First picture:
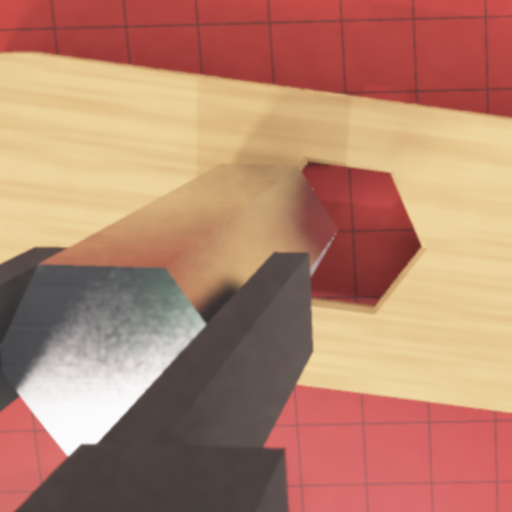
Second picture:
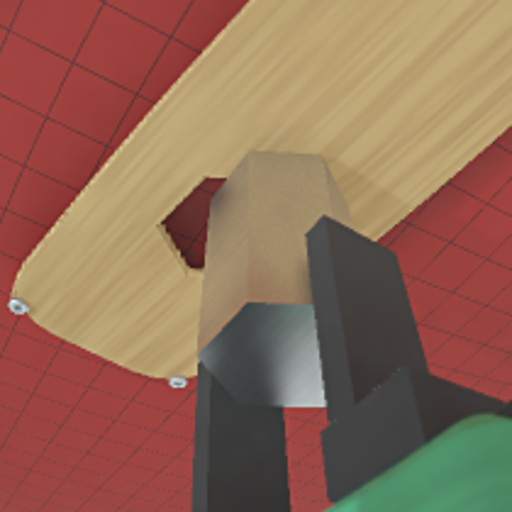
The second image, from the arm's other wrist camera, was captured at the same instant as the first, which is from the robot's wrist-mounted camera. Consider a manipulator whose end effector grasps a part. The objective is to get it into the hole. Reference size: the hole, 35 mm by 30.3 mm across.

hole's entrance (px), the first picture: (340, 237)
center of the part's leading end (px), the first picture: (263, 227)
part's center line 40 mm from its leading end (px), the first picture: (143, 339)
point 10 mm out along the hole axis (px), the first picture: (327, 253)
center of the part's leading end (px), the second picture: (280, 203)
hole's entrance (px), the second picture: (233, 234)
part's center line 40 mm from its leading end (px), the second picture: (288, 335)
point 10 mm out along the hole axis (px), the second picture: (235, 263)
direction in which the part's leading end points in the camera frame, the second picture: [-0.08, -0.47, 0.88]
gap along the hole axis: 2.7 mm
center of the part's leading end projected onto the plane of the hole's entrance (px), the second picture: (279, 196)
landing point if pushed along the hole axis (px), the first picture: (268, 223)

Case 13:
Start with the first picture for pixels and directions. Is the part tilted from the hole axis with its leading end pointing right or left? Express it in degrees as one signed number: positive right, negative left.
1

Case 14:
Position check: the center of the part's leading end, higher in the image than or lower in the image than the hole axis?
higher

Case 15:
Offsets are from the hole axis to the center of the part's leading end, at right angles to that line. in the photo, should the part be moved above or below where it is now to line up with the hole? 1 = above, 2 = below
2

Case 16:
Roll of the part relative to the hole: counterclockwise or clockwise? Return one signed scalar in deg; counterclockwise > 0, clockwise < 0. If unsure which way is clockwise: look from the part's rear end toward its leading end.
7

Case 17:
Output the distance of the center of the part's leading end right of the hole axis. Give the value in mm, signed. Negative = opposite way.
-15.1

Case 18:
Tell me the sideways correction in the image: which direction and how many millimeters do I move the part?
Right, 15.1 mm

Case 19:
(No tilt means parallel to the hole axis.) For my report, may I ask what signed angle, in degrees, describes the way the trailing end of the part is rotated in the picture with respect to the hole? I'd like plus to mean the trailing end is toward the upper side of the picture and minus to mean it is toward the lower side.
-5°

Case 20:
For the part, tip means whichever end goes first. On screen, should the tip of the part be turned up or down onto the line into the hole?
down

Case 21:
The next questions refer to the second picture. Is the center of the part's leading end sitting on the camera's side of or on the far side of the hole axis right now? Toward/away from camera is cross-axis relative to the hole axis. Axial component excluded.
camera's side

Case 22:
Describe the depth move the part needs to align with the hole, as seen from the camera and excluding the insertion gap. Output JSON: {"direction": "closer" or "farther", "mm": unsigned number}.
{"direction": "farther", "mm": 10.3}

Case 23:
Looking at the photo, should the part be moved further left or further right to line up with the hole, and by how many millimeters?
Further left, 11.4 mm

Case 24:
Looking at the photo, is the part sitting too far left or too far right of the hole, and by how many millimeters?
Too far right, 11.4 mm
